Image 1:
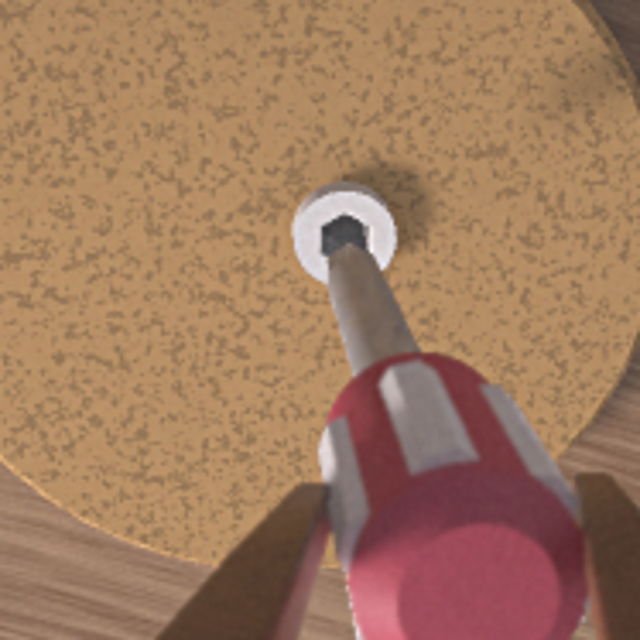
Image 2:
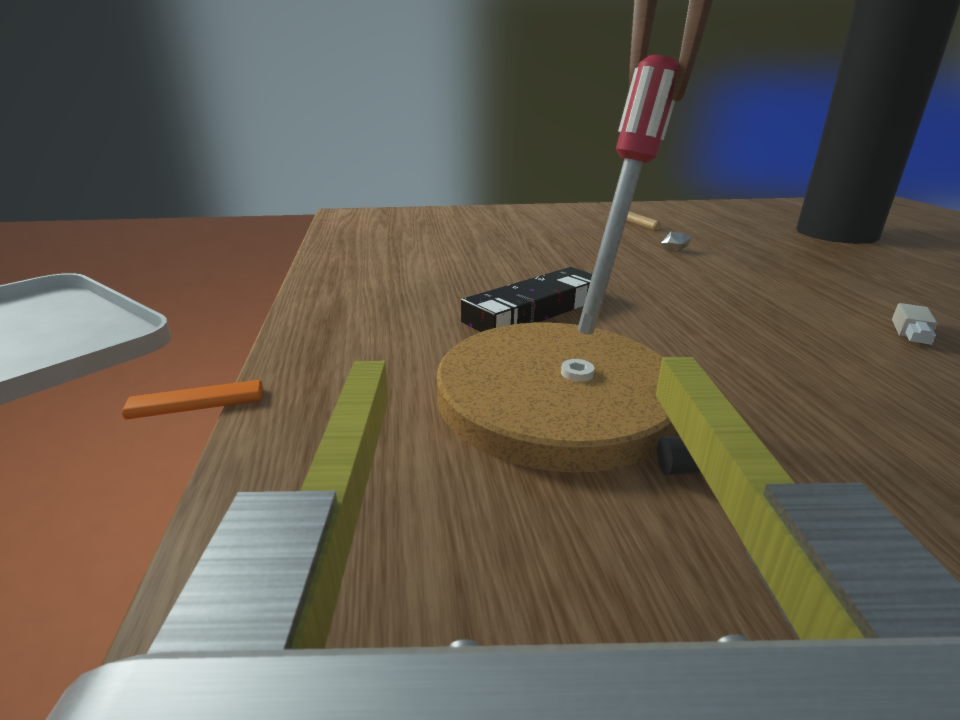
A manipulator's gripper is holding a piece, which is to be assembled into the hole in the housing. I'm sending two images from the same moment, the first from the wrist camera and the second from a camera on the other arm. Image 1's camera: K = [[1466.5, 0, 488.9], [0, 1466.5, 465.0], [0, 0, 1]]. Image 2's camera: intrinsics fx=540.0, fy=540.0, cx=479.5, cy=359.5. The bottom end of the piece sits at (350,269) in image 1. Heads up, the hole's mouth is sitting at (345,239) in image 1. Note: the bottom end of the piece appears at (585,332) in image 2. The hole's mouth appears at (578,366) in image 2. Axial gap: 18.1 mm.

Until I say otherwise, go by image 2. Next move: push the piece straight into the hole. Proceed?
Not yet. Tilt the piece's rear end 9 degrees left and 9 degrees towards the camera, pivoting on its tip. Twist it 5 degrees clockwise, as seen from its rear end. Shift the piece 1.6 mm left and 2.4 mm towards the camera. Then guide it straight in.
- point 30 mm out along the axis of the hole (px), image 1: (362,322)
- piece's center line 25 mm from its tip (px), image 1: (365,306)
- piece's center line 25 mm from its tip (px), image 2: (598,283)
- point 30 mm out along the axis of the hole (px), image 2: (584,311)
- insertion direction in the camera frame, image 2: [-0.01, 0.88, 0.47]
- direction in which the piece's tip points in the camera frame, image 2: [-0.20, 0.92, 0.35]
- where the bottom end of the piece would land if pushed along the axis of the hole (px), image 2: (581,364)
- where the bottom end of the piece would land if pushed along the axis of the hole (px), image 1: (341,223)
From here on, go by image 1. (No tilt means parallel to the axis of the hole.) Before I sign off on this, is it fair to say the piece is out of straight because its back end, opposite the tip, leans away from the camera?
No
